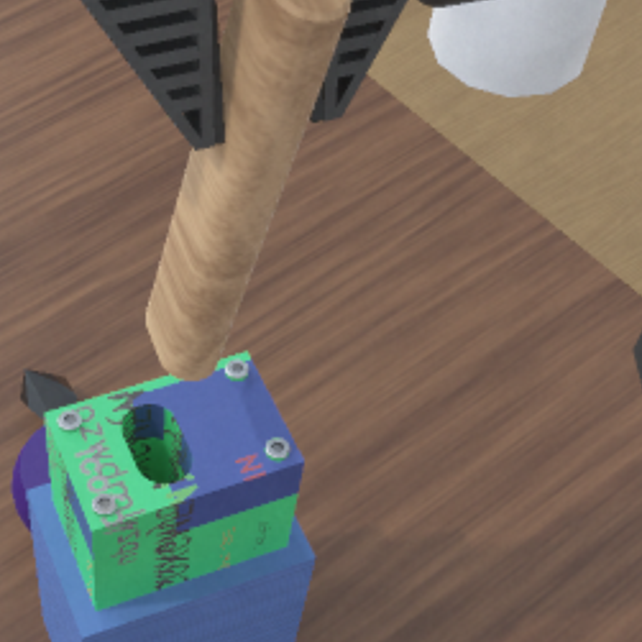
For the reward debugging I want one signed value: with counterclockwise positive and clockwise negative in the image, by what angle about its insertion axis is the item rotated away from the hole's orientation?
-3°

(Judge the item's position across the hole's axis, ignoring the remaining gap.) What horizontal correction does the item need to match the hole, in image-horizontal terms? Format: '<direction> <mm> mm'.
left 5 mm

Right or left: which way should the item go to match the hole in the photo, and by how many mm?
Left, 5 mm

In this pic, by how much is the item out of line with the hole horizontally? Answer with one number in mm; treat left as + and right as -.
-5 mm

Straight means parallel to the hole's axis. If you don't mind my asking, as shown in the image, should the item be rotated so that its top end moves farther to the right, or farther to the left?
Its top end should move 9° farther to the left.

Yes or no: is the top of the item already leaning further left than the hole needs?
no

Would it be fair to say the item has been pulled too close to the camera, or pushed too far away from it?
pushed
